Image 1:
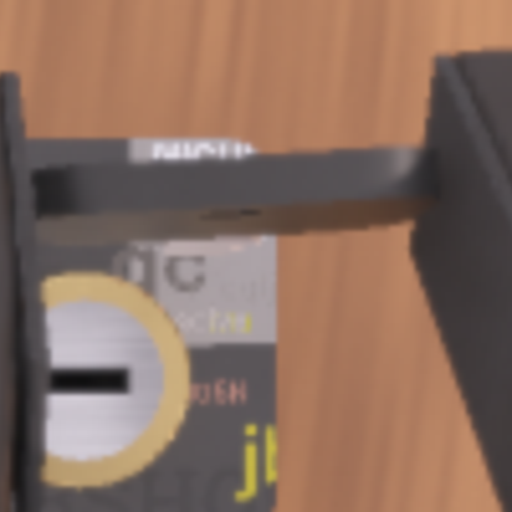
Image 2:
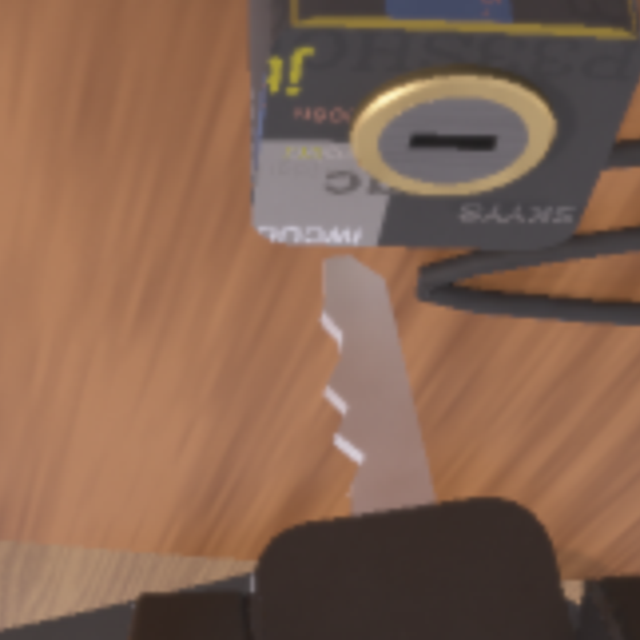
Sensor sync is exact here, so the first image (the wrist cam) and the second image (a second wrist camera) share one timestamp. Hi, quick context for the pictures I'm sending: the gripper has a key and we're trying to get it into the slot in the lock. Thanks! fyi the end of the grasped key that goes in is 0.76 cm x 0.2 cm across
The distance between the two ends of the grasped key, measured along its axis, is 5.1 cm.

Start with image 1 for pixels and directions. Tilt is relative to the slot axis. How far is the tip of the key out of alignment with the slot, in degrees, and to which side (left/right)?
9 degrees, right
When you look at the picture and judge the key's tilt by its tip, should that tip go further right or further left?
The tip should go further left.
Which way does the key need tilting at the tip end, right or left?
Left
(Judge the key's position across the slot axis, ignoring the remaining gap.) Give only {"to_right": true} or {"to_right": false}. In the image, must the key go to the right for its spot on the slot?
{"to_right": false}
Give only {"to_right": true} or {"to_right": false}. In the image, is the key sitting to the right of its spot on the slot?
{"to_right": true}
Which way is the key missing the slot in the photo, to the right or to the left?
It's missing it to the right.
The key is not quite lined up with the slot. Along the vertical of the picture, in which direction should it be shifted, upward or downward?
Downward
